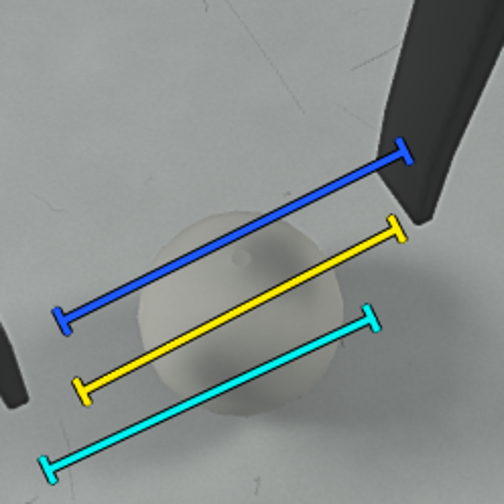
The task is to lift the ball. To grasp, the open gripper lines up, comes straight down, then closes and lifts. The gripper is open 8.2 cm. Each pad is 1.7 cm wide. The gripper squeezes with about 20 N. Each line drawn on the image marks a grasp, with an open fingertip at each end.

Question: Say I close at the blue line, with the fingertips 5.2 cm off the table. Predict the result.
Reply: The fingers miss it, and close on air.
